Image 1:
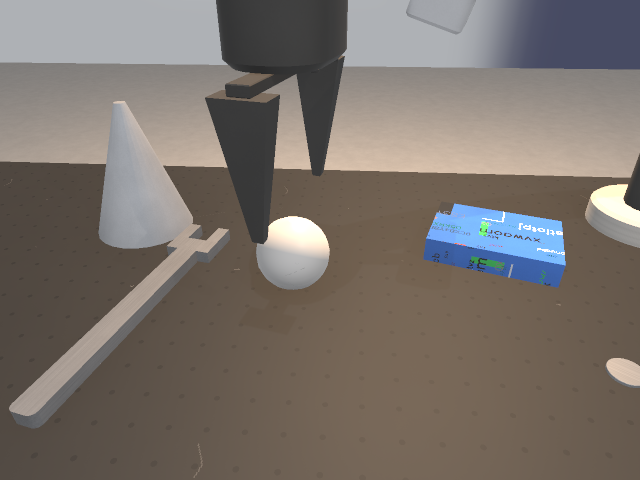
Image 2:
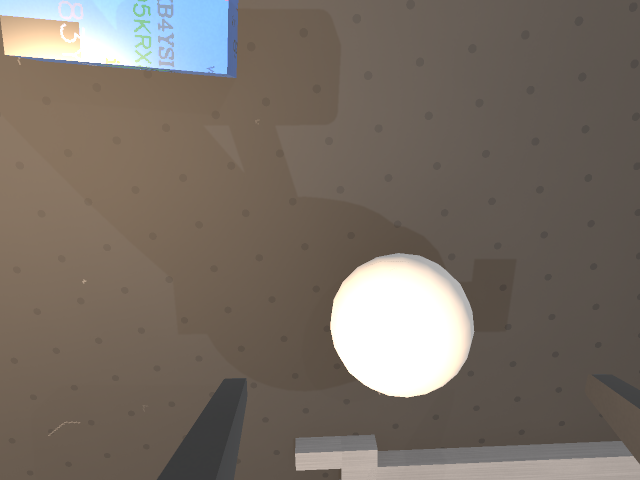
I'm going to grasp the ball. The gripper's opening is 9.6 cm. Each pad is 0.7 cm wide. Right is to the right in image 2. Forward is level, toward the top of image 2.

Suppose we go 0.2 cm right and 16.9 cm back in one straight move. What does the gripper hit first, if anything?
The steel cone
